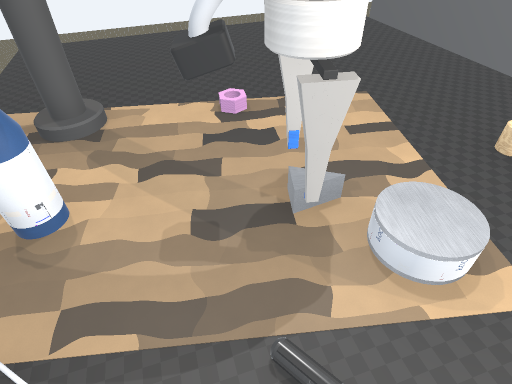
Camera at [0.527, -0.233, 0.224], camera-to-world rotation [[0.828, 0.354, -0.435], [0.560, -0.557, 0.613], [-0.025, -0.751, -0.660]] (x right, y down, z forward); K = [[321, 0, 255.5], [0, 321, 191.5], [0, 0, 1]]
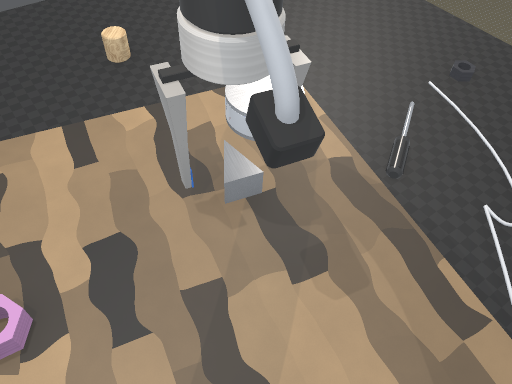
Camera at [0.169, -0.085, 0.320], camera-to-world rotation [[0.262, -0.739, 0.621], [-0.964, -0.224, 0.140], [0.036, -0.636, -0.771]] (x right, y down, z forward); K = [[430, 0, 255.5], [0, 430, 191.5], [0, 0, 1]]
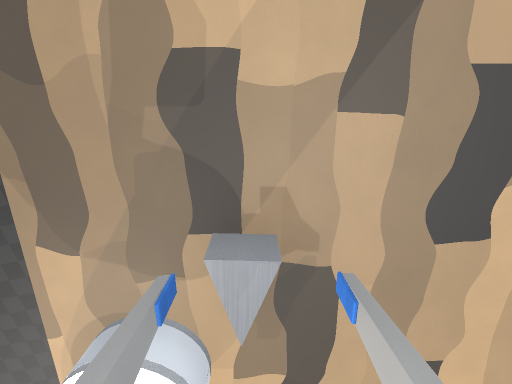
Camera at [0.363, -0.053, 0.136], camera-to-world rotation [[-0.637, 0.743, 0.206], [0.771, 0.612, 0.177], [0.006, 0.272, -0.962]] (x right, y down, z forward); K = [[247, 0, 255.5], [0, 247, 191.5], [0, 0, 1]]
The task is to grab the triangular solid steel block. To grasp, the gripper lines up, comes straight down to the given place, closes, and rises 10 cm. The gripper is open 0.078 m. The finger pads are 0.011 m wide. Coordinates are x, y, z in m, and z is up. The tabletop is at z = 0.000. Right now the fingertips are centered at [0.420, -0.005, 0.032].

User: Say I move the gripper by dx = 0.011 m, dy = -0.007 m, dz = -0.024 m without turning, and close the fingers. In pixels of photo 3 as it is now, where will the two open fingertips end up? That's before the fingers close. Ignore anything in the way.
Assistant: [168, 262] and [301, 260]

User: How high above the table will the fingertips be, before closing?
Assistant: 0.008 m

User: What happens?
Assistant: It's held firmly, and lifts cleanly.
